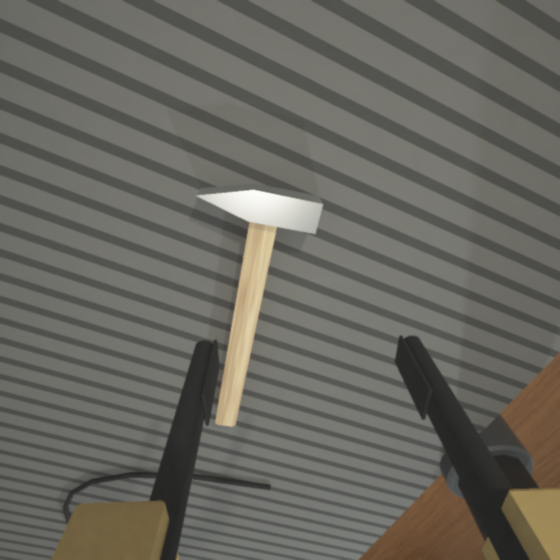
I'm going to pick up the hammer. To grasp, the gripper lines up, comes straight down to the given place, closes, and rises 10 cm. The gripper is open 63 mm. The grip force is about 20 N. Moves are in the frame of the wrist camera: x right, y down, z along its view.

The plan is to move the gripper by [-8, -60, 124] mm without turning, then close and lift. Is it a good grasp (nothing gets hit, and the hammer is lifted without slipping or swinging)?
Yes

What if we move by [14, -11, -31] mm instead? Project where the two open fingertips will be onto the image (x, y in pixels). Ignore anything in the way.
[252, 334] and [487, 328]

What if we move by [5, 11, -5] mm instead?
[232, 387] and [417, 382]

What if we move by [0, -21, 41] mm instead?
[233, 290] and [368, 287]

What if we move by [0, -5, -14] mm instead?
[210, 346] and [411, 342]

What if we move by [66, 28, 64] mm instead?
[363, 381] and [480, 378]

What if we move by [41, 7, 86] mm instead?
[312, 335] and [417, 333]

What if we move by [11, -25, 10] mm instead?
[252, 280] and [417, 277]
